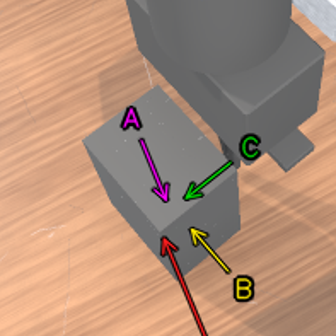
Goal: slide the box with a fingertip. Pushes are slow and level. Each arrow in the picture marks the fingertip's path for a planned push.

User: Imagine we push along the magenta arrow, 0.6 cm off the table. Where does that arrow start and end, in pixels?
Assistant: From [141, 140] to [165, 199]

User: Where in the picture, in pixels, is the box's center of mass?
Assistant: [167, 188]

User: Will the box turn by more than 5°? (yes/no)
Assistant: no
